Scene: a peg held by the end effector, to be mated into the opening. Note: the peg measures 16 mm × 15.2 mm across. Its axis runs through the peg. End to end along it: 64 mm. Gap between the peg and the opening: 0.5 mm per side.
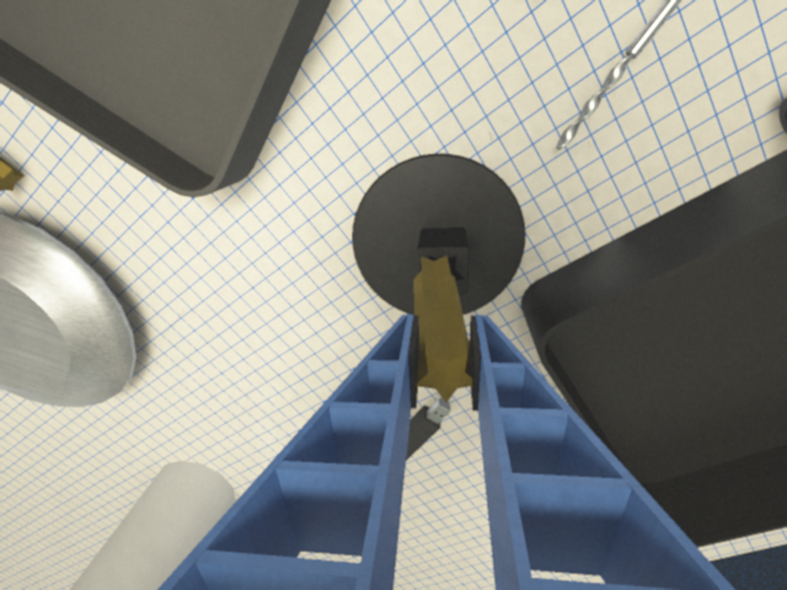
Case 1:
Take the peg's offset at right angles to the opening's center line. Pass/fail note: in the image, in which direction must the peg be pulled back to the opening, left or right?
Right
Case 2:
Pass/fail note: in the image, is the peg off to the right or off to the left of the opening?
Off to the left
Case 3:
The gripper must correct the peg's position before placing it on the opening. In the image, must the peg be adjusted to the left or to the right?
To the right
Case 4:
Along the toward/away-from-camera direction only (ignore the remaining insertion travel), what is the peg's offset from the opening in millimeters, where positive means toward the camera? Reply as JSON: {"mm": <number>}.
{"mm": 1.3}
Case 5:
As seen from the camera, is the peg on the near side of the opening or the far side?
near
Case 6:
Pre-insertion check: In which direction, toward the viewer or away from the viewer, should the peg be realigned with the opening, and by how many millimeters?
Away from the viewer, 1.3 mm
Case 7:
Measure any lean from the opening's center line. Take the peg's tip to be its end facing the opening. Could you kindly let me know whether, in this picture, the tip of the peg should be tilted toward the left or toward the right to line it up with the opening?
The tip should be tilted toward the right.
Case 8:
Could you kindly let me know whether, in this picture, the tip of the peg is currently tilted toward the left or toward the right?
The tip is tilted toward the left.
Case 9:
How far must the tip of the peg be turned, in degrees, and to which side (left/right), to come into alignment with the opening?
4 degrees, right
